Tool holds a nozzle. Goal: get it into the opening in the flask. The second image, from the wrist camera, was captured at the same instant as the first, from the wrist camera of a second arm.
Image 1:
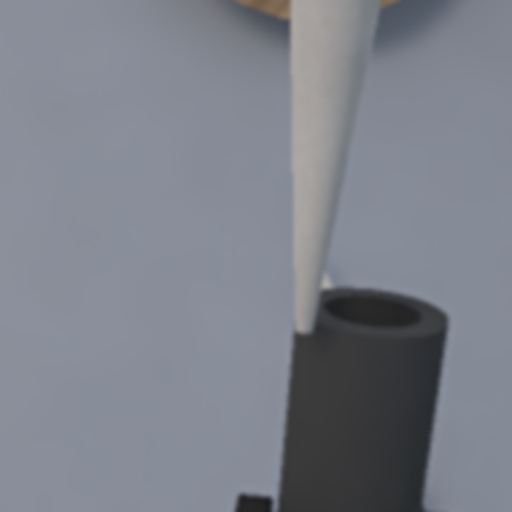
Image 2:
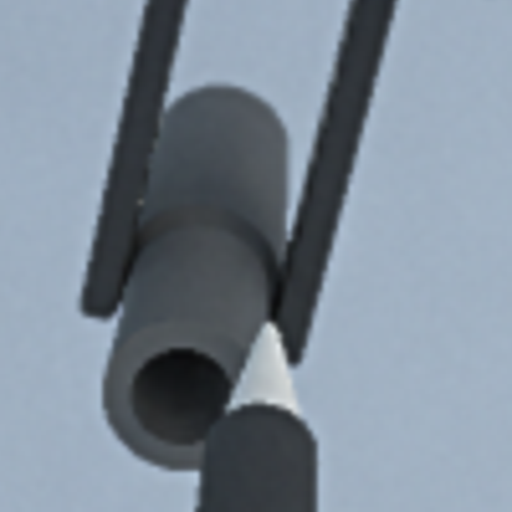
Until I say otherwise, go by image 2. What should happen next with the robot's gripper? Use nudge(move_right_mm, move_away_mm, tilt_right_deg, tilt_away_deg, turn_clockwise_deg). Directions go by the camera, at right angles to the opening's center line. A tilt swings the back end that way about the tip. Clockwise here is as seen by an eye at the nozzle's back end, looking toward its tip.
nudge(-8.8, 8.9, 0, 0, 0)
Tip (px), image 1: (303, 330)
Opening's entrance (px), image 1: (373, 311)
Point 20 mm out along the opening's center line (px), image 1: (393, 138)
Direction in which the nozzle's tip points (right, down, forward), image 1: [-0.12, 0.91, 0.39]
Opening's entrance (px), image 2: (182, 397)
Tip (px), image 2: (268, 331)
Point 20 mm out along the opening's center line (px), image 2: (171, 463)
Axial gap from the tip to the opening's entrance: 0 mm
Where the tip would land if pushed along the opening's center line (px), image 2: (268, 331)
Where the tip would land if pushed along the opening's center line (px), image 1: (303, 331)
